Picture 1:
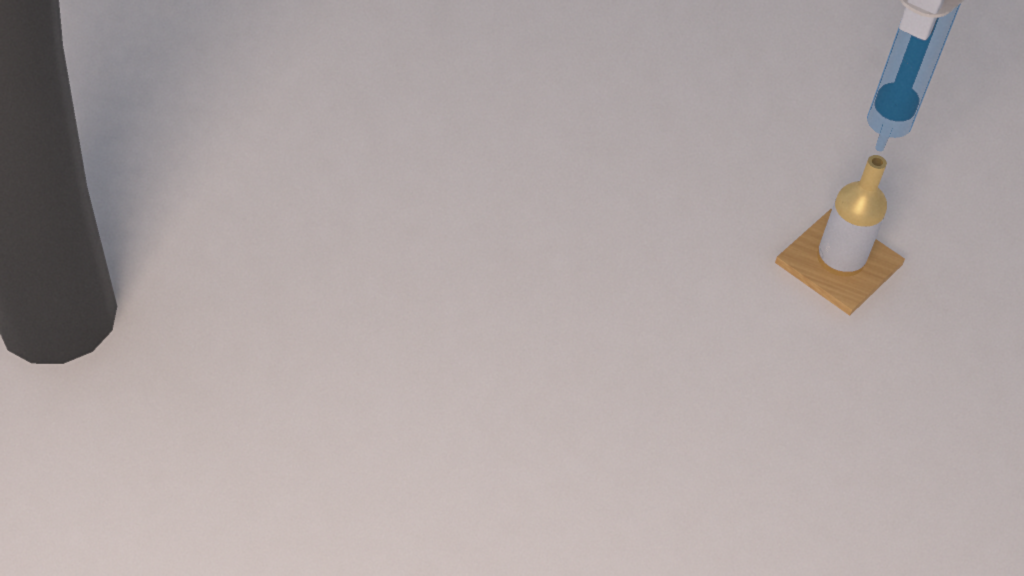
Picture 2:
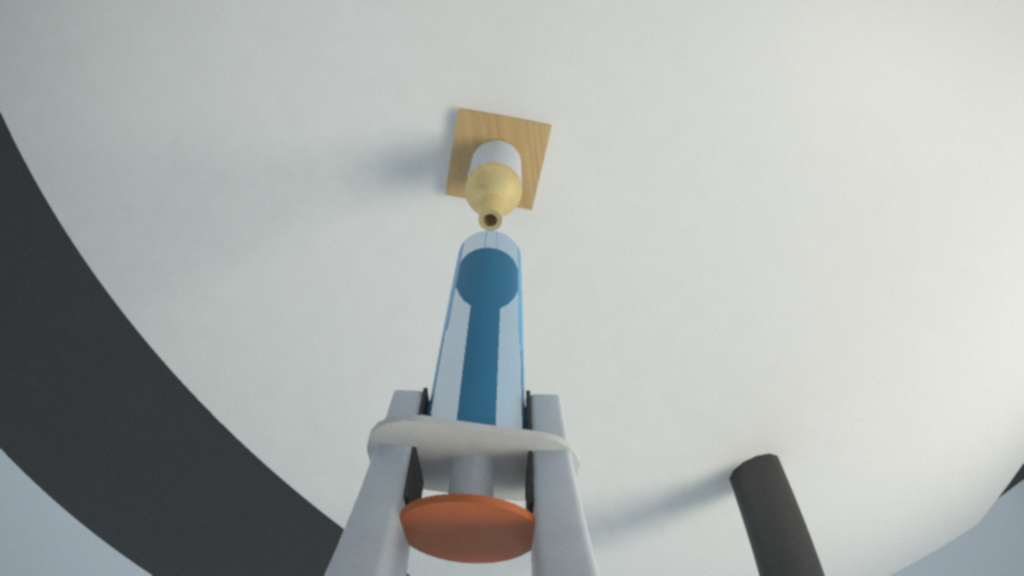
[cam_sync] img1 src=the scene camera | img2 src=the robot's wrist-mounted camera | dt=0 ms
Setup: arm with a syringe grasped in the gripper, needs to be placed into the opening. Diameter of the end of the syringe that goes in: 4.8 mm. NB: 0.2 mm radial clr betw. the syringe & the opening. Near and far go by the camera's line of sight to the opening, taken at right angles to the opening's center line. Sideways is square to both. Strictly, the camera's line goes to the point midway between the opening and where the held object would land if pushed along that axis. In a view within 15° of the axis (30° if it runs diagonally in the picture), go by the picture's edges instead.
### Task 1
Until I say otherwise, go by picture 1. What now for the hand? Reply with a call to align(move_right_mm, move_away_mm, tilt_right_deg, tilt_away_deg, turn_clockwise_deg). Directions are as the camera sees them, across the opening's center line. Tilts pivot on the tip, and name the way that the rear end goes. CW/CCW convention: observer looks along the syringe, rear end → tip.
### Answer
align(1.2, 0.7, 0, 0, 0)
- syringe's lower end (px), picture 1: (879, 148)
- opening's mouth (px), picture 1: (877, 161)
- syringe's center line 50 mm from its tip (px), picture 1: (909, 67)
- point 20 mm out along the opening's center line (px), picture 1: (888, 131)
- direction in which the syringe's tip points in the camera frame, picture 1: [-0.05, 0.61, 0.79]
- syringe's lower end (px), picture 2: (491, 234)
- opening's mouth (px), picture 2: (490, 220)
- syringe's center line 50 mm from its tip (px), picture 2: (484, 322)
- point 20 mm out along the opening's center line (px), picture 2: (487, 246)
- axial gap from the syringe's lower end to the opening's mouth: 9.1 mm
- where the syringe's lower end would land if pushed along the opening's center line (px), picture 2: (492, 222)
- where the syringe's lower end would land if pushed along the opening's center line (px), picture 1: (874, 162)
